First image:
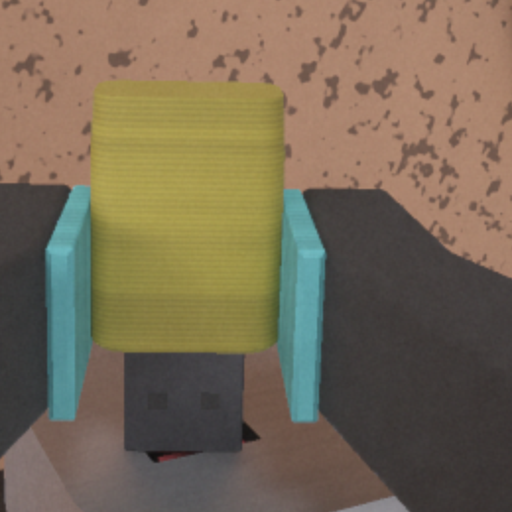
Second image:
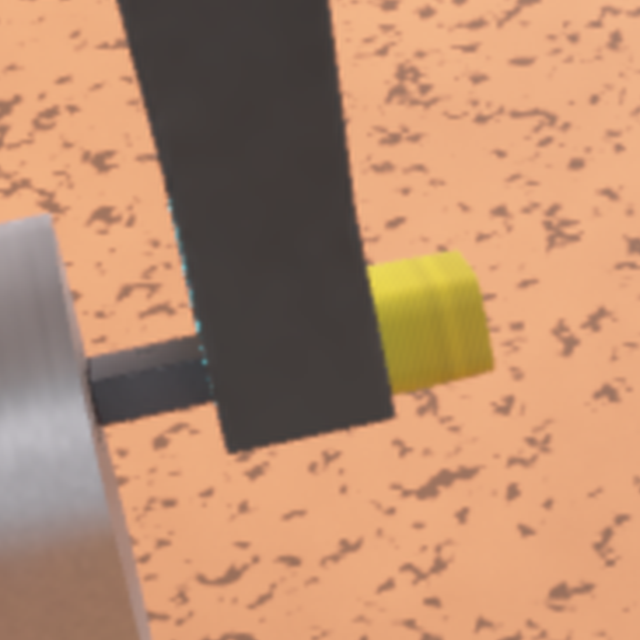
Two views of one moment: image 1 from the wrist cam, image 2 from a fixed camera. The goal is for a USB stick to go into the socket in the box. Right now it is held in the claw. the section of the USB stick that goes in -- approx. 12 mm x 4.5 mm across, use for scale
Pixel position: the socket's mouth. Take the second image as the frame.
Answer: [92, 402]

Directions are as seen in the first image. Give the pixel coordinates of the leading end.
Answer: [183, 441]

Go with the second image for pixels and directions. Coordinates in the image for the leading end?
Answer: [92, 392]

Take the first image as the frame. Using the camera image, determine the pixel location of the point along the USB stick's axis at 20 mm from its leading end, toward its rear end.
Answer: [186, 258]

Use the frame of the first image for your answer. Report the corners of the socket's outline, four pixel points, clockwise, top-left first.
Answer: [136, 441], [242, 418], [262, 439], [153, 463]

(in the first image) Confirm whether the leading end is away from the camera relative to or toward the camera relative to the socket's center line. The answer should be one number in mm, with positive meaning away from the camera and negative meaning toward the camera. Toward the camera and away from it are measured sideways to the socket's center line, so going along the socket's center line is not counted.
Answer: -0.7

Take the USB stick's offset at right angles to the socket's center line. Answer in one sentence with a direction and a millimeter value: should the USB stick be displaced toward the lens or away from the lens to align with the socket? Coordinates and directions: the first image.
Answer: It should be displaced 0.7 mm away from the lens.

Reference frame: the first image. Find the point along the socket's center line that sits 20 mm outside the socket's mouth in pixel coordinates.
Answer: [203, 258]

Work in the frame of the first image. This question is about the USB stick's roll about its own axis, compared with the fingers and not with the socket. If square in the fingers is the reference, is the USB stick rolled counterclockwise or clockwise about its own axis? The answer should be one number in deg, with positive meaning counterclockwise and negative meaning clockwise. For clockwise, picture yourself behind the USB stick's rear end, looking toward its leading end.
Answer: 0.0

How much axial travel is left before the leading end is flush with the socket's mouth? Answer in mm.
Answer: 0.2 mm

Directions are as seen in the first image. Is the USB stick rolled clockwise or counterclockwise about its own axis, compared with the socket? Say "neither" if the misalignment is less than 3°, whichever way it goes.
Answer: clockwise

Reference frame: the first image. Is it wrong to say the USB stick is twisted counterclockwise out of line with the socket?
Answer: Yes

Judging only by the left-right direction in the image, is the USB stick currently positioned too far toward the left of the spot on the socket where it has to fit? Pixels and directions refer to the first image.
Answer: Yes

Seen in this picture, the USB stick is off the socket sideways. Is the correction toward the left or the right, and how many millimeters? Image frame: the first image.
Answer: Toward the right, 1.7 mm

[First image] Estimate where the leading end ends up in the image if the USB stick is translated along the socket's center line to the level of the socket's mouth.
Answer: [183, 443]

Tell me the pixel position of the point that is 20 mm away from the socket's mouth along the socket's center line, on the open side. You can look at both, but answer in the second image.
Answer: [301, 357]

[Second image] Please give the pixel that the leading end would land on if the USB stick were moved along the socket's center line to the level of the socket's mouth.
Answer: [90, 392]

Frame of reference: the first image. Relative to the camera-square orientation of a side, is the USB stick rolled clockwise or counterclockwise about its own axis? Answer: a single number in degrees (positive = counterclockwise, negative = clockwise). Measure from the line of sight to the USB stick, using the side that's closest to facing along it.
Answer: 0.0

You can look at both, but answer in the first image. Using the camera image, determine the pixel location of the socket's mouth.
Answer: [199, 440]

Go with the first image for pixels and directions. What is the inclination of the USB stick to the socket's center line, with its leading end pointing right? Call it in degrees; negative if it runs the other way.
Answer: -0.1

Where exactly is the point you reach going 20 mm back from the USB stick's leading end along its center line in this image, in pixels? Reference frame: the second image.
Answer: [300, 347]

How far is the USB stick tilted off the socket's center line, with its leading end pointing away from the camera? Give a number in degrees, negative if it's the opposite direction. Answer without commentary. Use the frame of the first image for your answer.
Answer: -0.1

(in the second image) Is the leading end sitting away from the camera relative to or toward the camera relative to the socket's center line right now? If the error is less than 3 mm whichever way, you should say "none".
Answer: none
